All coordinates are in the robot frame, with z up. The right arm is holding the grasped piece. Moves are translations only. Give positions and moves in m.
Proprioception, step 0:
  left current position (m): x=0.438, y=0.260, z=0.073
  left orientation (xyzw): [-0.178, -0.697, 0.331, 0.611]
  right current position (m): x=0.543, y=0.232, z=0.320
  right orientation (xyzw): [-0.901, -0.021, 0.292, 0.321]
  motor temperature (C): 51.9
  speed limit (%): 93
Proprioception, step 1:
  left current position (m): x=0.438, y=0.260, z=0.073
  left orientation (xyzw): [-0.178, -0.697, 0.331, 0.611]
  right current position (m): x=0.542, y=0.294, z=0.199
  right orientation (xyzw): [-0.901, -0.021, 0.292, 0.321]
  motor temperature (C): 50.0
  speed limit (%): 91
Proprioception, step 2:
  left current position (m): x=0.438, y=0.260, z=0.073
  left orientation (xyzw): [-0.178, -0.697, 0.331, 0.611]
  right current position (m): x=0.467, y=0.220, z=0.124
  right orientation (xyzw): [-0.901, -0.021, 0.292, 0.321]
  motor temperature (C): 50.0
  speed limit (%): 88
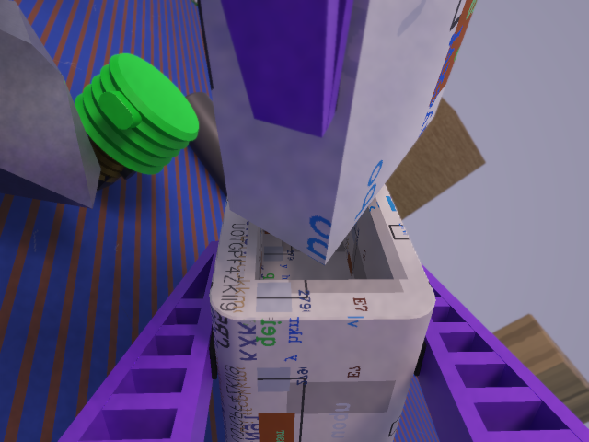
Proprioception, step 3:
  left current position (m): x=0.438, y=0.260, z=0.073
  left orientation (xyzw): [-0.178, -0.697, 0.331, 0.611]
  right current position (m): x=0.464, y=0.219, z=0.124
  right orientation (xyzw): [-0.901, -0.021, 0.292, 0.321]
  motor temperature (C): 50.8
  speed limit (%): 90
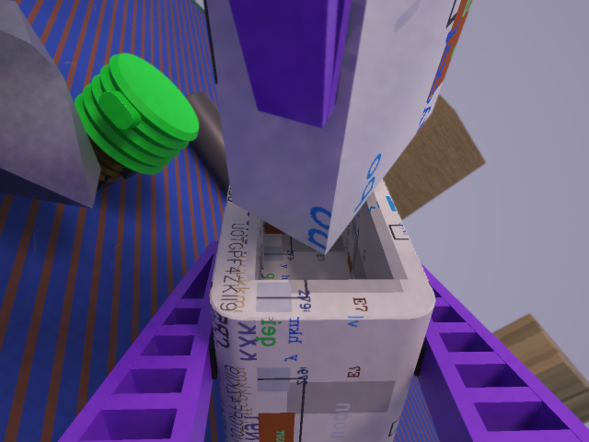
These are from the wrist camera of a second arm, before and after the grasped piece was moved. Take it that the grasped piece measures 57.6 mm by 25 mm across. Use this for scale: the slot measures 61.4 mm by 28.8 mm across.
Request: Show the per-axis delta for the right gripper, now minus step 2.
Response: x=-0.003, y=-0.001, z=0.000

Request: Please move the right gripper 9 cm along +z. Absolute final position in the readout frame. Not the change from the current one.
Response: x=0.464, y=0.219, z=0.214
